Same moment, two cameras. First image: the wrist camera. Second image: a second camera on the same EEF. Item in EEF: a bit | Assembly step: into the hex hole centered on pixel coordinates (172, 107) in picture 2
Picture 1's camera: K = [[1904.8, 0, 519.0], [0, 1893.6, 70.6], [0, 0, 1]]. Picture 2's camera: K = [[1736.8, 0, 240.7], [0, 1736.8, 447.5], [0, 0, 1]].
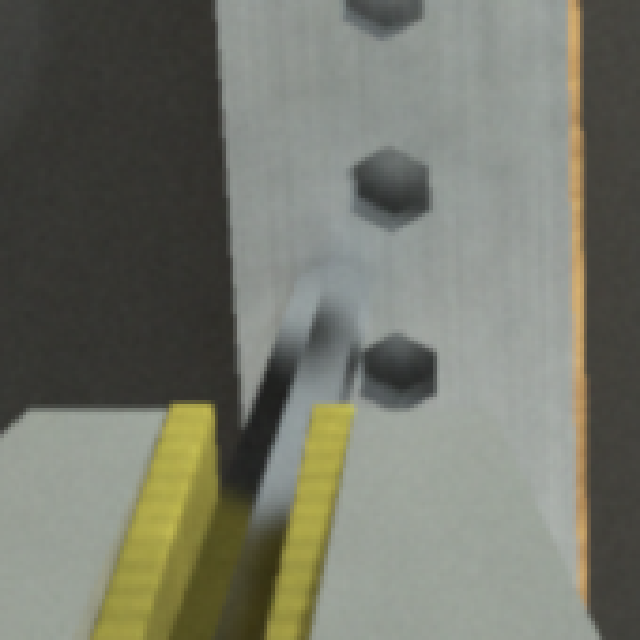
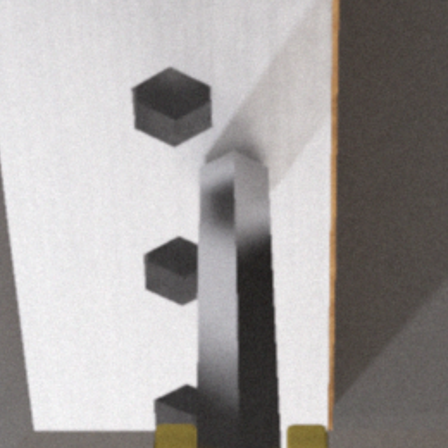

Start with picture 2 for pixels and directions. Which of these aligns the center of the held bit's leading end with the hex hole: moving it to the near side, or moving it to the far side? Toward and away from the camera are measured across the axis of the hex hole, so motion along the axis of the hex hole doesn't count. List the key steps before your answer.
Picture 2: tip at (233, 182), hex hole at (172, 107)
Picture 1: tip at (334, 295), hex hole at (397, 373)
Let g be the gap along the axis, d the offset away from picture 2's camera, and s the offset to the right in picture 2
s ≈ 4.6 mm
In picture 2 it looks 5.1 mm out along the axis: 0.48 g + 0.88 d - 0.03 s = 5.1
In picture 1 it looks -4.8 mm out along the axis: 0.4 g - 0.91 d + 0.11 s = -4.8
Solving: g = 0.1 mm, d = 5.9 mm
So: near side
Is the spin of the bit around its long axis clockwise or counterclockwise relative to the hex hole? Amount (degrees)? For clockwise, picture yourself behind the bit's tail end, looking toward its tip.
clockwise, 1°
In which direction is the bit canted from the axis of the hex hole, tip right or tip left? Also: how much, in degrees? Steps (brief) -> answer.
Tip at (233, 182)
20 mm back along its center line: (236, 342)
If it were straight, that would be at (233, 342)
The difference has a component of 3.2 px right
At about 15.47 px/mm, that's 3.2 / 15.47 = 0.2 mm
Its tail end leans asin(0.2 / 20) = 1° that way, so its tip points left
So: left, 1°
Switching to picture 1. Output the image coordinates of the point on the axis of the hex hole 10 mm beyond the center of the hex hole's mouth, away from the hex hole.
(387, 433)
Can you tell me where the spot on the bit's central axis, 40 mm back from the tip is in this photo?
(250, 579)
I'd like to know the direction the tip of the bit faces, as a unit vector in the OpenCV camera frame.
[0.01, -0.25, 0.97]
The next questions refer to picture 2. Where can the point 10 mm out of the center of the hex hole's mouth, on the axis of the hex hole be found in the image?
(167, 179)
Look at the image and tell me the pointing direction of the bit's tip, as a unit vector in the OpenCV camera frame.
[-0.01, -0.63, 0.77]
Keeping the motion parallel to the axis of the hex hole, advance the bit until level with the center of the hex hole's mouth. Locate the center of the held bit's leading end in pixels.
(233, 181)
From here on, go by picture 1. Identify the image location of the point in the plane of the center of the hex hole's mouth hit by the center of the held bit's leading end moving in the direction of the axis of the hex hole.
(334, 294)
